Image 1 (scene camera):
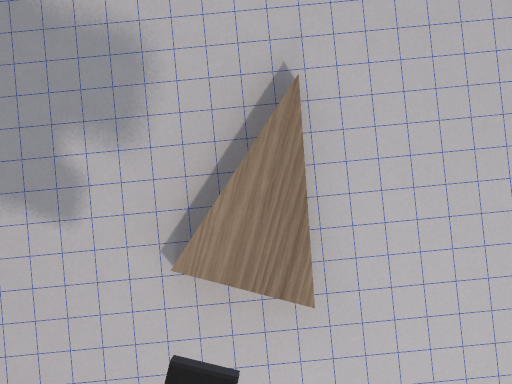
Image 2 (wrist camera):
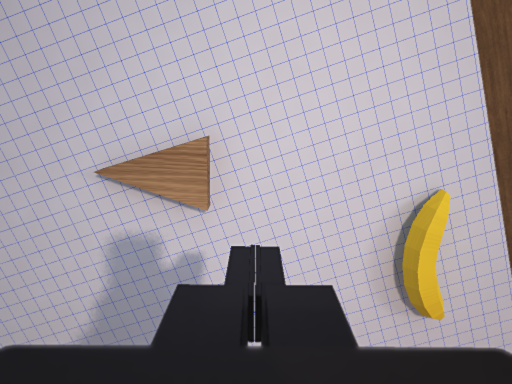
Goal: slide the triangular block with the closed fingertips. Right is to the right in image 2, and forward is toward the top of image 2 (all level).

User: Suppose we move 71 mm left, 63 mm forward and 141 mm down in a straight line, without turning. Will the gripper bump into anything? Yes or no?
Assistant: No
